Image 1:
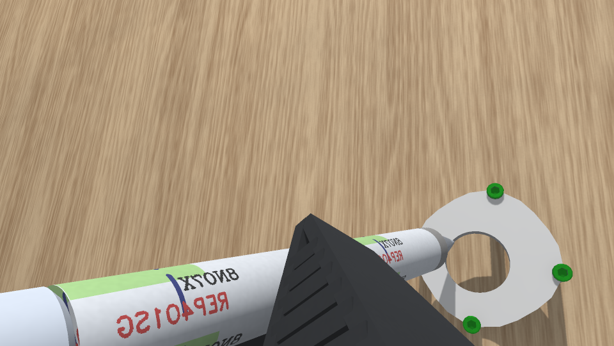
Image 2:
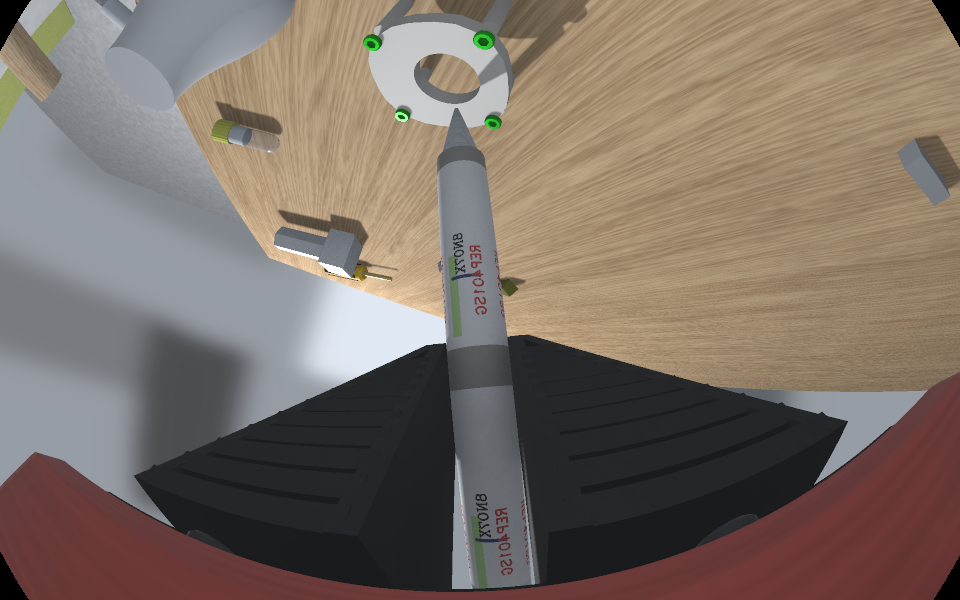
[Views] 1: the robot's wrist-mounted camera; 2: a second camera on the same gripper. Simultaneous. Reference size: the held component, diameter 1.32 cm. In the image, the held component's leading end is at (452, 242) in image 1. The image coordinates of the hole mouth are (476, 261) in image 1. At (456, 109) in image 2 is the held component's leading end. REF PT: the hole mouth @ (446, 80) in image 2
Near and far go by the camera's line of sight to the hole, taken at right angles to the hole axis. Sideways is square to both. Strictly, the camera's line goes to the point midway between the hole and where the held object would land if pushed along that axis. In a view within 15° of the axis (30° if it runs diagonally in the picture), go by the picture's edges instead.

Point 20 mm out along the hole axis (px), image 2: (424, 125)
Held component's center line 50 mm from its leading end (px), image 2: (468, 248)
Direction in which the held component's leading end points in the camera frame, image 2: [-0.09, -0.95, 0.29]
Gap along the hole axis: 4 mm
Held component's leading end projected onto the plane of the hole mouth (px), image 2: (459, 101)
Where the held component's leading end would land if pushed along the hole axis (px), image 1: (453, 243)
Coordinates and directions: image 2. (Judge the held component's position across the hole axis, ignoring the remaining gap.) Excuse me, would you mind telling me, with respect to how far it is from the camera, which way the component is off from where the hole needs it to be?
Too far from the camera
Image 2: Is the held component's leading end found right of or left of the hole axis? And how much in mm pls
Right, 7 mm
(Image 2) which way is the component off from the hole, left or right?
right
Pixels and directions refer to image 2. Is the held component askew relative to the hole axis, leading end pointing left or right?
Left
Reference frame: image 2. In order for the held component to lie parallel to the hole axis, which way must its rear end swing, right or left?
Left
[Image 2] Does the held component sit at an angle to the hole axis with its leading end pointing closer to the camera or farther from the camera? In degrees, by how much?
Farther, 12°
